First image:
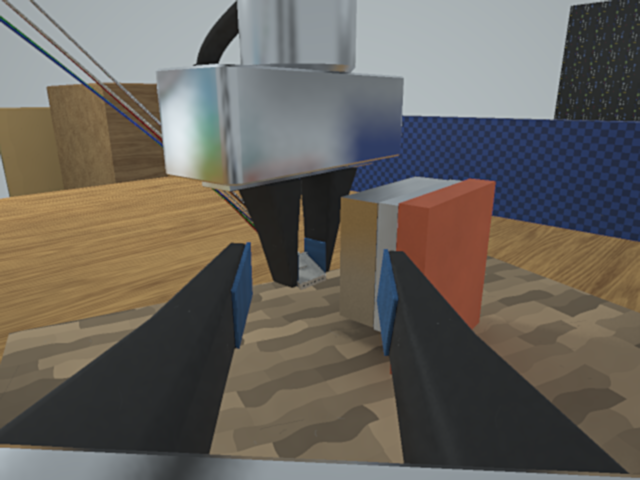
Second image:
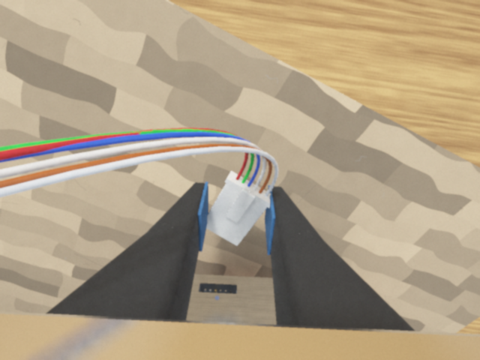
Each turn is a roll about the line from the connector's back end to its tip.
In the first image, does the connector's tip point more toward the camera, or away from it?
toward
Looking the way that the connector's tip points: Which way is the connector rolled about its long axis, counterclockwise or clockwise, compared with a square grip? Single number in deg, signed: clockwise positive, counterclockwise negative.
16
